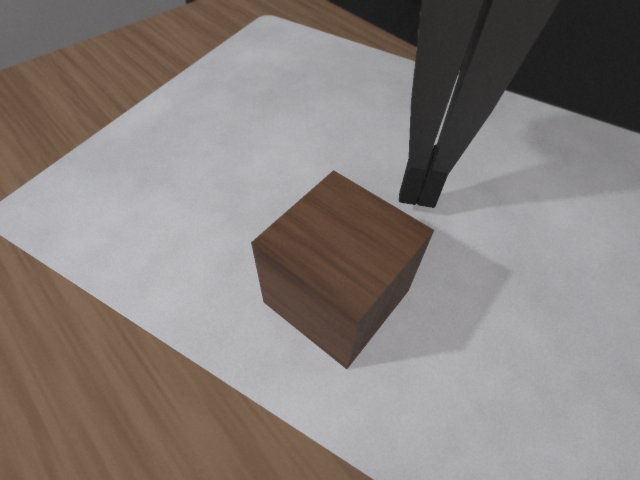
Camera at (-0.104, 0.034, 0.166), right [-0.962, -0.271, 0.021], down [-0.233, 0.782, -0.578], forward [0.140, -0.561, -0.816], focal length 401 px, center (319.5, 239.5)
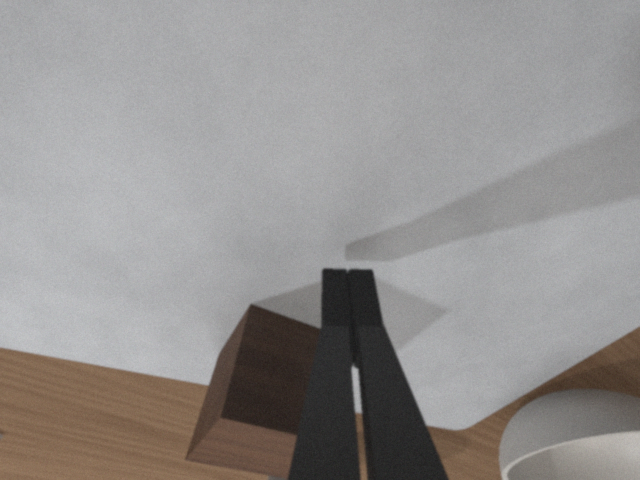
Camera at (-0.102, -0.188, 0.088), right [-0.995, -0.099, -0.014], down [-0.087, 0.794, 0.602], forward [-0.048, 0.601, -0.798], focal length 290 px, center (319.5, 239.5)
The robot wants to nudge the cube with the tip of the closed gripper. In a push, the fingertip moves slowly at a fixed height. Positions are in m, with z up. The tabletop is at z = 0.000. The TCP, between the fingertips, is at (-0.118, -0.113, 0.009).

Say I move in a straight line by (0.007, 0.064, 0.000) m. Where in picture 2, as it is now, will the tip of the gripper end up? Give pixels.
(313, 366)

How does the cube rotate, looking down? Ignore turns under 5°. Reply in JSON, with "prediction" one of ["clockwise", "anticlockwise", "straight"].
{"prediction": "clockwise"}

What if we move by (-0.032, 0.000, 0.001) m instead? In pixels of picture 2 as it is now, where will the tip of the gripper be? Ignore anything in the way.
(430, 285)

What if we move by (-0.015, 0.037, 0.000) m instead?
(366, 338)

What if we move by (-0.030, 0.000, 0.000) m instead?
(425, 282)

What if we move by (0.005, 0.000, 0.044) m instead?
(336, 395)

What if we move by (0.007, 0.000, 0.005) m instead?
(327, 284)
